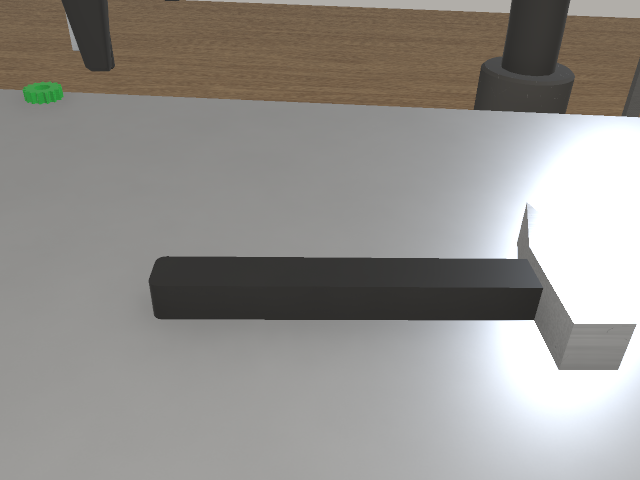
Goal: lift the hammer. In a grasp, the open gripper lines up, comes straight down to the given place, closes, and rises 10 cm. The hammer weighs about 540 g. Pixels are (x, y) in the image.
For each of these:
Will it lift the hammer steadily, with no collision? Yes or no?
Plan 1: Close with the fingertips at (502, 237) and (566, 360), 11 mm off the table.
Yes
